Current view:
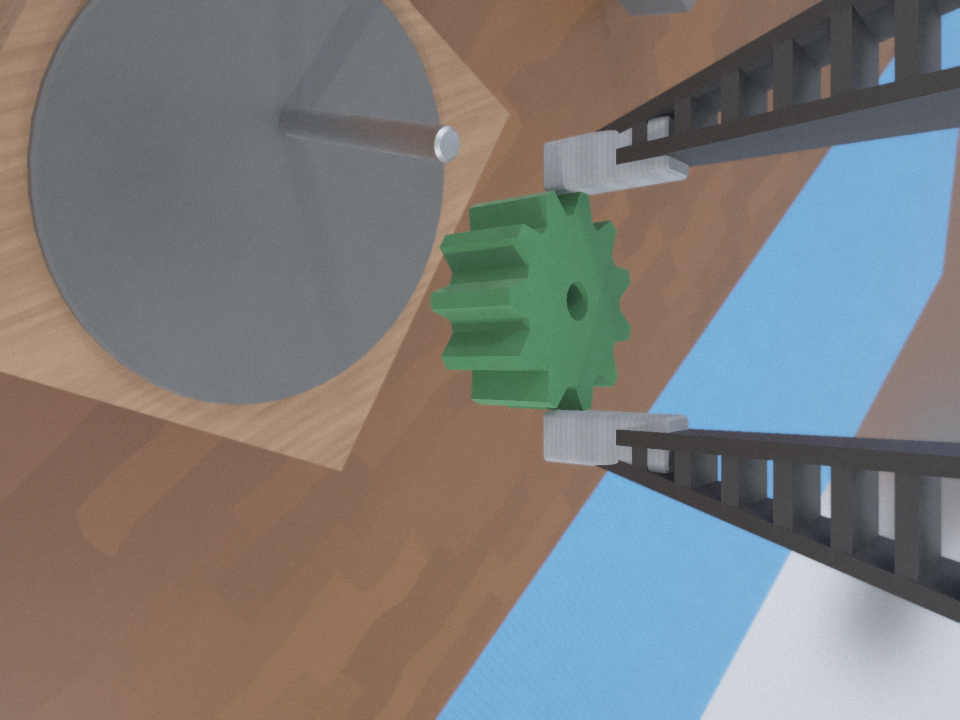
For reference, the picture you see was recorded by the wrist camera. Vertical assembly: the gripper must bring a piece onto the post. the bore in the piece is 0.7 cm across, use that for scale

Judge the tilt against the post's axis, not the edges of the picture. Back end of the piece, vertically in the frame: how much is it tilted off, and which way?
16°, up
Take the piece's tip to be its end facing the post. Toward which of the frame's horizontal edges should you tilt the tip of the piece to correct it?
Toward the top edge
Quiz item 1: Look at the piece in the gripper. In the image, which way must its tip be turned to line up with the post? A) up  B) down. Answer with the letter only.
A
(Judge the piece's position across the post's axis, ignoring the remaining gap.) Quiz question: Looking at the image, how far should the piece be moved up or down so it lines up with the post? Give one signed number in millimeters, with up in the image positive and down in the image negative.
+27.2 mm
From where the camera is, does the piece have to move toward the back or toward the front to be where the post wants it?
front
